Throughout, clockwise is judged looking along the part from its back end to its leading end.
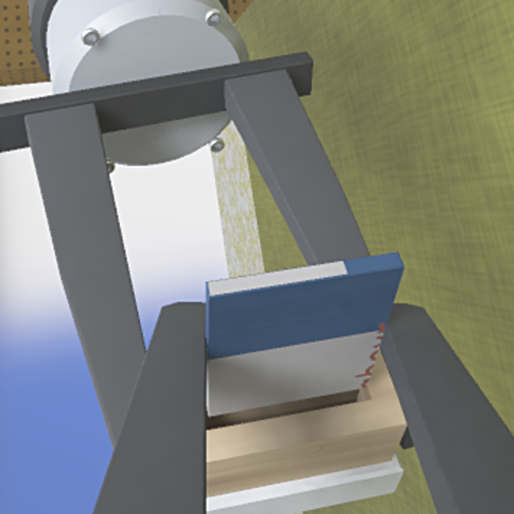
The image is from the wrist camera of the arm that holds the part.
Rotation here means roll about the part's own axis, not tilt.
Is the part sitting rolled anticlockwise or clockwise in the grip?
Anticlockwise
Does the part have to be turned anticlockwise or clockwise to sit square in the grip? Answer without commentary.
Clockwise
